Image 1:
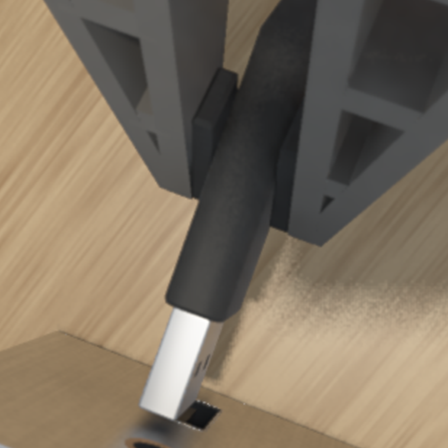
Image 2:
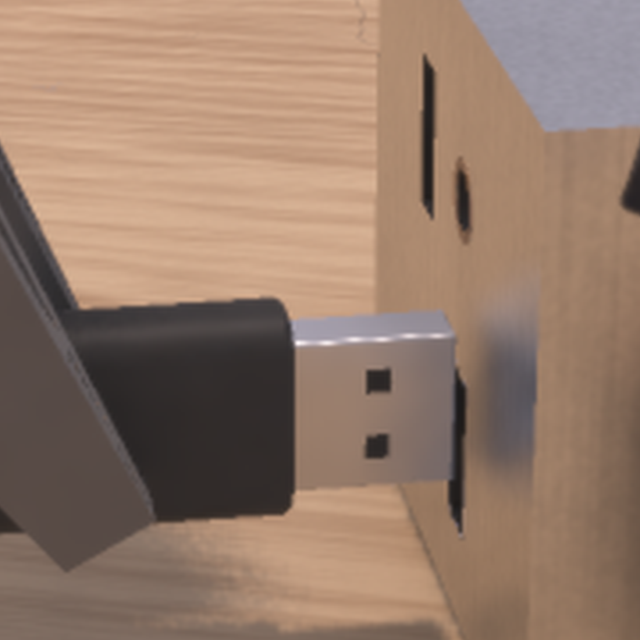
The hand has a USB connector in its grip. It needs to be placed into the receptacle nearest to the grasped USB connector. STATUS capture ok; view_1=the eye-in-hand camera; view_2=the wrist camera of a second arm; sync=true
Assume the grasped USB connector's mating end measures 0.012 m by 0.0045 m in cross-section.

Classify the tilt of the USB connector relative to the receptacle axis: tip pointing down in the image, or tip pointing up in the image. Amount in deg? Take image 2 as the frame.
0.0°
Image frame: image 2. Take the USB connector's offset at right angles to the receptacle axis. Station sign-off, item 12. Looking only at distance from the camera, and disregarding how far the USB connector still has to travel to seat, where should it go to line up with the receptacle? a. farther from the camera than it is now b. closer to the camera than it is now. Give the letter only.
a
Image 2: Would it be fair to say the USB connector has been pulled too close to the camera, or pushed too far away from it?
pulled
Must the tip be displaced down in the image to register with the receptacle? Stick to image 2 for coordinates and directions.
Yes
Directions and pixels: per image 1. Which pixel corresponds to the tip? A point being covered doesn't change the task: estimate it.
(167, 403)
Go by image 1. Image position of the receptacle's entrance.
(193, 412)
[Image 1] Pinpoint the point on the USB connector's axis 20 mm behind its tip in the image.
(226, 242)
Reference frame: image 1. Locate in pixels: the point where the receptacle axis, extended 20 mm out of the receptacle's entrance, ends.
(249, 257)
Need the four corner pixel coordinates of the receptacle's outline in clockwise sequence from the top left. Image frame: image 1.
(162, 415), (184, 395), (221, 409), (203, 431)
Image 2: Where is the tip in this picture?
(448, 395)
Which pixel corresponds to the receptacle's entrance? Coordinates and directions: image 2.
(457, 448)
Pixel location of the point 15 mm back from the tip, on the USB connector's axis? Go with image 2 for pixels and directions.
(246, 408)
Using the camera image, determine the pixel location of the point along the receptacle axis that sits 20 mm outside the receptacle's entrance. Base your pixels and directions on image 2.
(192, 466)
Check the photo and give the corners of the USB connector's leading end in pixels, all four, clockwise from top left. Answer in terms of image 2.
(444, 308), (456, 334), (453, 482), (440, 454)
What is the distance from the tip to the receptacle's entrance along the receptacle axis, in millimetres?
1.3
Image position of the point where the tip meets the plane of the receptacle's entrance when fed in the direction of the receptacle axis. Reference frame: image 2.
(466, 394)
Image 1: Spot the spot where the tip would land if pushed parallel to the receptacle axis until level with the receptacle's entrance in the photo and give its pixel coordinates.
(163, 414)
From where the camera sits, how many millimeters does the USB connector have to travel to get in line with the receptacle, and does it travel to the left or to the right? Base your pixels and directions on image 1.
3.2 mm, to the right
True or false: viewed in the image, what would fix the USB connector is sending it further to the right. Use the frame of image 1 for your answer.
True
